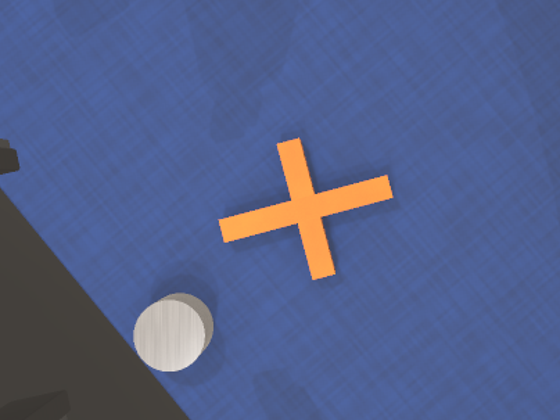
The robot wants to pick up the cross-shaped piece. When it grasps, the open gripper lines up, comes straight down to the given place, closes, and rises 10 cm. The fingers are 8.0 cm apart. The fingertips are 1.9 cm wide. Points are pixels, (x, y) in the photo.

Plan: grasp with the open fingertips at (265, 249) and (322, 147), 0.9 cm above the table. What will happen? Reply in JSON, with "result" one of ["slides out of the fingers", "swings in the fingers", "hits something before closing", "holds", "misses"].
{"result": "holds"}
